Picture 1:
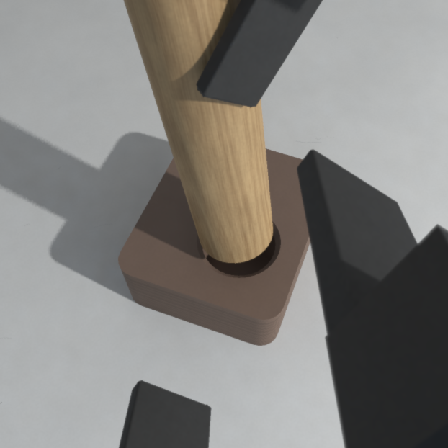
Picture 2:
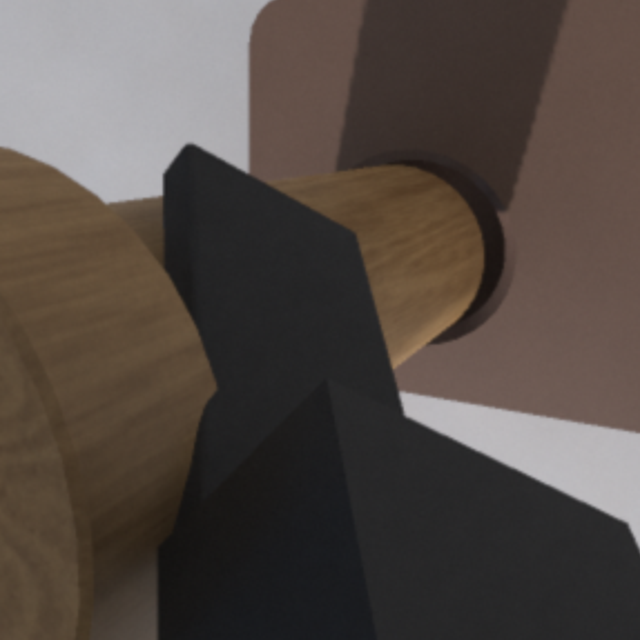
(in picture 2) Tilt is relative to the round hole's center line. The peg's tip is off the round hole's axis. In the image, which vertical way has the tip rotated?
Down
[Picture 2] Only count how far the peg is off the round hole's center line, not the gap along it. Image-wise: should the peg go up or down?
Down
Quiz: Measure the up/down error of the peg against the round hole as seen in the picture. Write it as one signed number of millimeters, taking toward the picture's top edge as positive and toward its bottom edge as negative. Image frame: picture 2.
+0.9 mm
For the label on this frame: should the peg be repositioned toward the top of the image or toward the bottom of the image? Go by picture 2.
Bottom
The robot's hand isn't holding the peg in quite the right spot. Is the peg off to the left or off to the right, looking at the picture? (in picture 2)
It's off to the left.
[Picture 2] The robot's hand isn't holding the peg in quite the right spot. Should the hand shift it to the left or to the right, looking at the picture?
It should shift it to the right.
